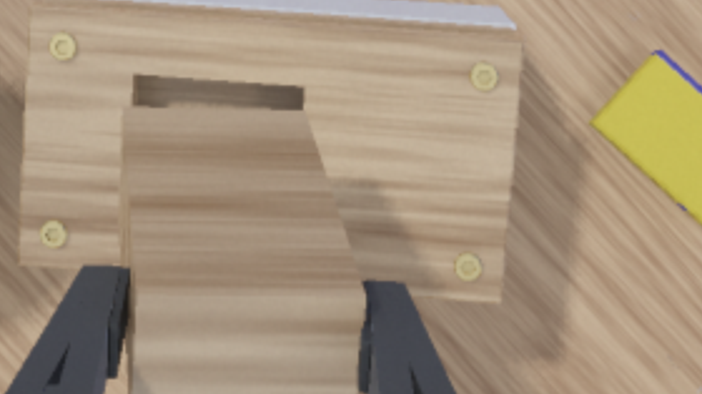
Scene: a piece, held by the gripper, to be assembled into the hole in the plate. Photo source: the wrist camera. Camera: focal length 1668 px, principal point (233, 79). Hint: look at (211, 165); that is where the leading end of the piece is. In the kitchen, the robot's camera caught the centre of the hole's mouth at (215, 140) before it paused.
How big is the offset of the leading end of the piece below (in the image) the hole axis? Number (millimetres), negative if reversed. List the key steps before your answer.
Tip at (211, 165), hole at (215, 140)
Gap along the axis ≈ 31.6 mm
Pushed straight in, it lands at (229, 126)
Its miss has a component of 14.2 px toward the top of the picture
Scale that way ≈ 6.67 px/mm
Offset = 14.2 / 6.67 = 2.1 mm
Answer: -2.1

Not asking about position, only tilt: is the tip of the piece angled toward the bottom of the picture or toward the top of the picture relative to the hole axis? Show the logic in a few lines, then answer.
Tip at (211, 165)
30 mm back along its center line: (231, 279)
If it were straight, that would be at (188, 214)
The difference has a component of 66.8 px toward the bottom of the picture
At about 8.74 px/mm, that's 66.8 / 8.74 = 7.6 mm
Its tail end leans asin(7.6 / 30) = 15° that way, so its tip points toward the top of the picture
Answer: Up

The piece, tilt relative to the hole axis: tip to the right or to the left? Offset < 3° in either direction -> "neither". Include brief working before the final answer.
Tip at (211, 165)
30 mm back along its center line: (231, 279)
If it were straight, that would be at (188, 214)
The difference has a component of 42.6 px to the right
At about 8.9 px/mm, that's 42.6 / 8.9 = 4.8 mm
Its tail end leans asin(4.8 / 30) = 9° that way, so its tip points to the left
Answer: Left
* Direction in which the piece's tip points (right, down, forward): [-0.09, -0.38, 0.92]
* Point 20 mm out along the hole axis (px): (203, 165)
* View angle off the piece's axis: 26°
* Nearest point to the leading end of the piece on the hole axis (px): (194, 181)
